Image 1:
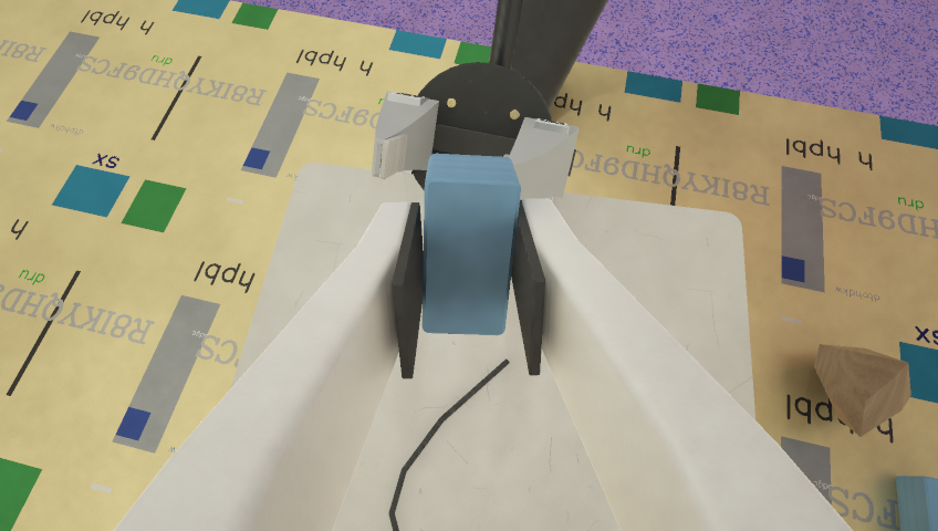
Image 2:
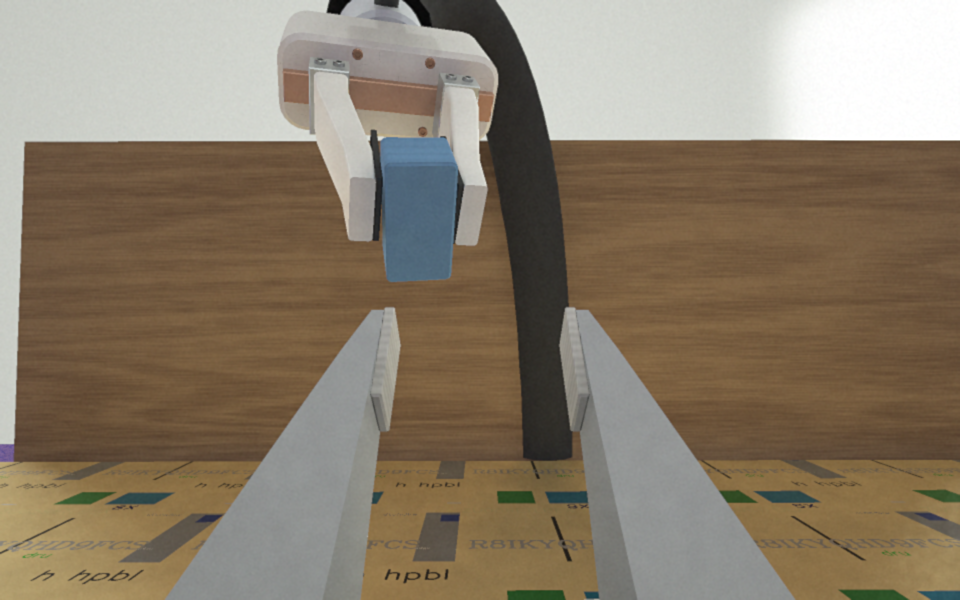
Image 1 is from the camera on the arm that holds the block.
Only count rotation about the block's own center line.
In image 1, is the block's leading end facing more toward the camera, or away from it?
away
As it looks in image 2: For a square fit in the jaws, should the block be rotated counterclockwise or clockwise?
clockwise
